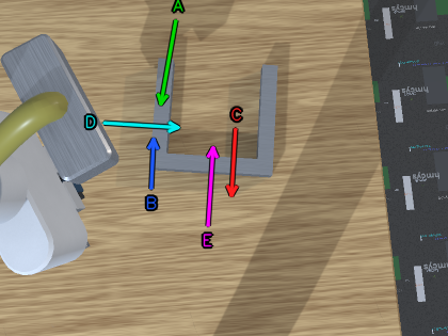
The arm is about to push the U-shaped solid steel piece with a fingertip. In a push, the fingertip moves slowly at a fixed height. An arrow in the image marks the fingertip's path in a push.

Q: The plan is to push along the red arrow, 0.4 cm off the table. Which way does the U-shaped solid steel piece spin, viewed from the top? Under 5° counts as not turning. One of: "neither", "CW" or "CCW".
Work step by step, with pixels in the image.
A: The push goes from [235, 129] to [231, 195].
In the image, it goes mostly down.
The center of mass is at [213, 131].
The push's line passes right of the center of mass.
Pushing down, right of the center of mass, turns it clockwise.
Answer: CW
